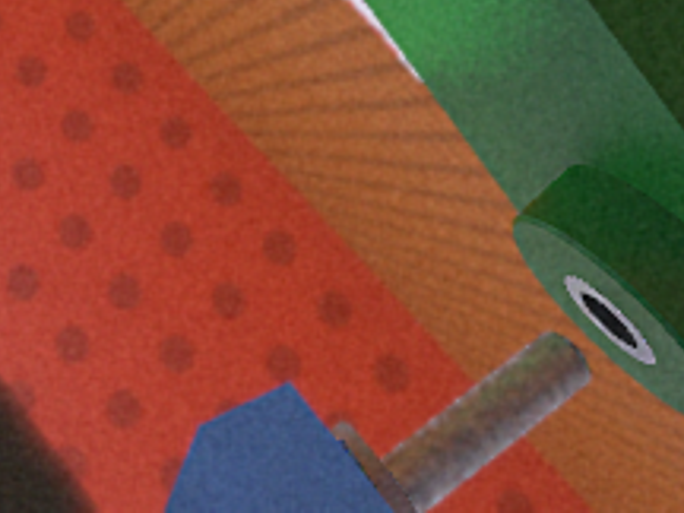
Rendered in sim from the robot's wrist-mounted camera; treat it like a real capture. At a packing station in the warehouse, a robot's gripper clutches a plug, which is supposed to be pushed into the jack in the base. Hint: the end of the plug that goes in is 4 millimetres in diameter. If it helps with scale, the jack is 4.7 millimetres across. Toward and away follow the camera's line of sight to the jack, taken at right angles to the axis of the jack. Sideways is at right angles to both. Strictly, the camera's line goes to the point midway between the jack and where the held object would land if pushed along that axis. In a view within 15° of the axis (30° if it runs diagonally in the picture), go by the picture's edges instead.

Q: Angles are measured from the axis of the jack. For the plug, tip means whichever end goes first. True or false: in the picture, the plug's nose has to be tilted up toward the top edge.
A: True

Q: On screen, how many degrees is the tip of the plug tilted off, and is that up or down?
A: 4°, down

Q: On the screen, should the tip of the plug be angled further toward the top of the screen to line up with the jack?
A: Yes

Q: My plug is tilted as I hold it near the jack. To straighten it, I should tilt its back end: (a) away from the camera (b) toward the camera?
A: a
